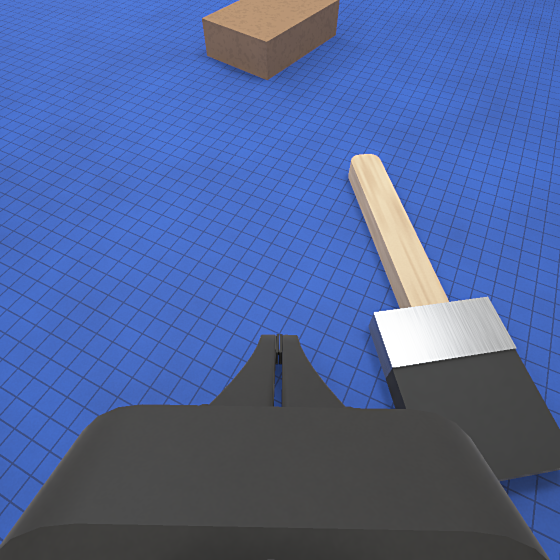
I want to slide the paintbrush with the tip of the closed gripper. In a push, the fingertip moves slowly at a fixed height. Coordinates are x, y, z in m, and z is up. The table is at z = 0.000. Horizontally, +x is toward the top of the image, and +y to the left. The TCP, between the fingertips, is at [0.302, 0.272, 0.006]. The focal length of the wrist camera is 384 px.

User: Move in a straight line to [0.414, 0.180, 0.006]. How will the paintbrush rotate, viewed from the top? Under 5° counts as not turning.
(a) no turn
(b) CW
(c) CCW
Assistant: b

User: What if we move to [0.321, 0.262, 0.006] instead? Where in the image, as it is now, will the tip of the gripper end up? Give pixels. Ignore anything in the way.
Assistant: [299, 301]

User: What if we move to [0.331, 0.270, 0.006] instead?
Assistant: [282, 285]

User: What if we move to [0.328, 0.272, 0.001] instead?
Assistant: [279, 295]
